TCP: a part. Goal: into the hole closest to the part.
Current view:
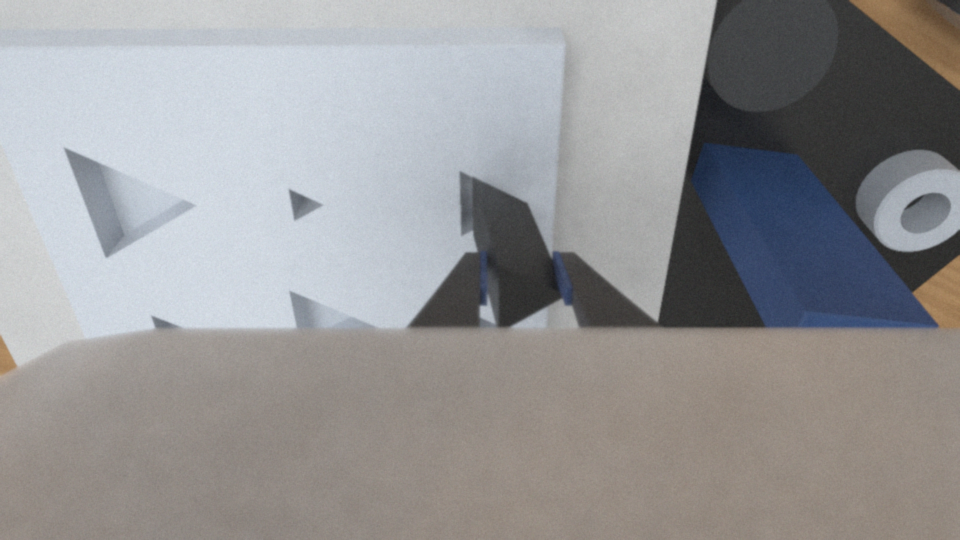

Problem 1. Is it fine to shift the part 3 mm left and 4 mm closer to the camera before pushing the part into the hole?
Not yet. That move goes the wrong way. Tilt the part's rear end 7.4° left and 4.9° farther from the camera, pivoting on its tip. Shift the part 3 mm left and 4 mm farther from the camera. Then push it straight in.
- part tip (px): (491, 205)
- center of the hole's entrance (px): (482, 204)
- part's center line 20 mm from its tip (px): (501, 238)
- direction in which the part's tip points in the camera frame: [-0.13, -0.50, 0.86]
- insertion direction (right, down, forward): [0.00, -0.58, 0.82]
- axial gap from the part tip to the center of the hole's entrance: 8 mm
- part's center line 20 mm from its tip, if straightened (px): (491, 244)
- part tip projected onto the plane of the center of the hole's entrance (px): (490, 191)
